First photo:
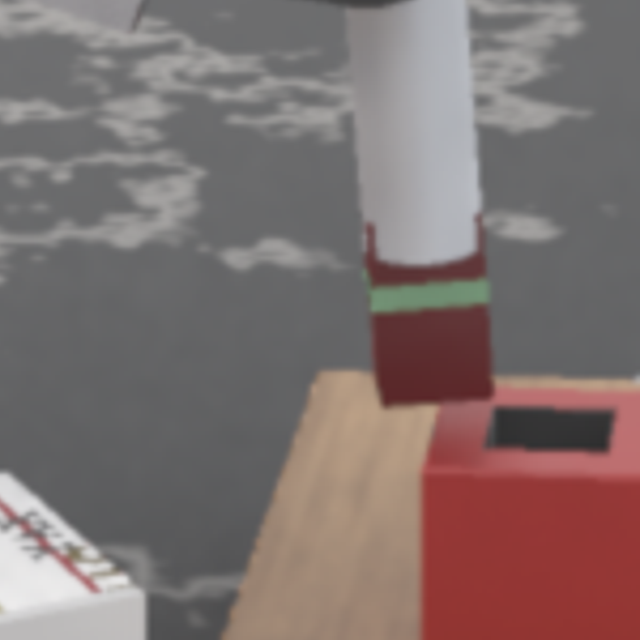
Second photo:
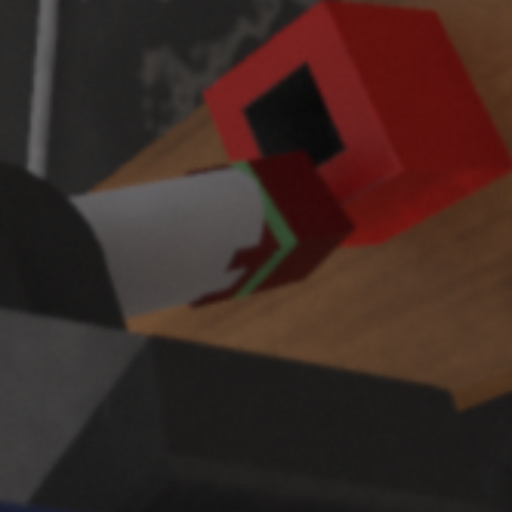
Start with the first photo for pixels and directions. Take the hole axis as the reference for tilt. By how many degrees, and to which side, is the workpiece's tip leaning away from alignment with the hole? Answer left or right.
4 degrees, right
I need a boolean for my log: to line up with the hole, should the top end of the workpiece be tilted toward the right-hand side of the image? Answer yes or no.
yes
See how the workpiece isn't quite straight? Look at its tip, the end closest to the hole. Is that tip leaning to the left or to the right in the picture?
Right
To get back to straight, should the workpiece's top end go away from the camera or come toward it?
Toward
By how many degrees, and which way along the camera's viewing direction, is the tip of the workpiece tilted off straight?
7° toward the camera
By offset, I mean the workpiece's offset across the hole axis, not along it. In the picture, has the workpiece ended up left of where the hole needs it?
Yes
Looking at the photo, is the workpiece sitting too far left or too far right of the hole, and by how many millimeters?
Too far left, 10.4 mm
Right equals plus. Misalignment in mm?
-10.4 mm
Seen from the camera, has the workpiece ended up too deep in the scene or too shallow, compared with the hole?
Too deep
